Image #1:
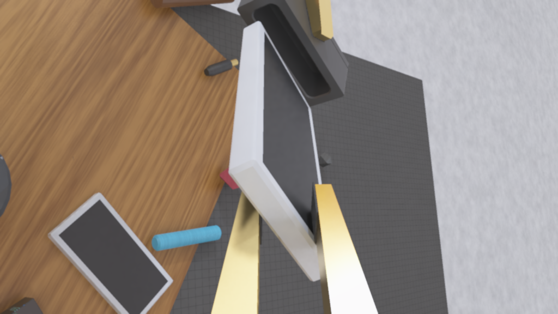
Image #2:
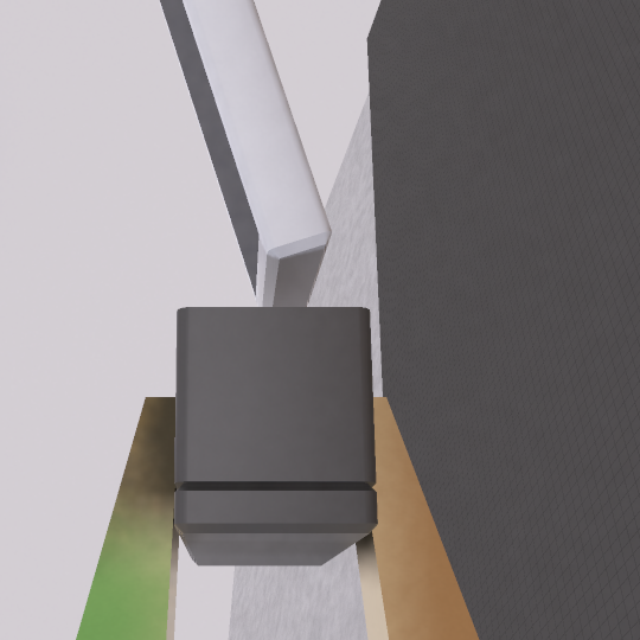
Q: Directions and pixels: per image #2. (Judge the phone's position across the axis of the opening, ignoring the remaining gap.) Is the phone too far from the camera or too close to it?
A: Too close to the camera, by 2 mm.
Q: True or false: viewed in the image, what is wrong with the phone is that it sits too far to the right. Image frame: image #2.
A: True
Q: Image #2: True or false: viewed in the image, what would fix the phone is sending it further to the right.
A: False
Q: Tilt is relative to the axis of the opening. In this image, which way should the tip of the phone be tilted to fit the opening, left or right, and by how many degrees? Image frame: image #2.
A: Left, 17 degrees
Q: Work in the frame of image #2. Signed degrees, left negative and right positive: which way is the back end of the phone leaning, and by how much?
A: -17°
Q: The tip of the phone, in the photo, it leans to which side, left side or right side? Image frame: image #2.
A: right
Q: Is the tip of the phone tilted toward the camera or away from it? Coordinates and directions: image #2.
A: away
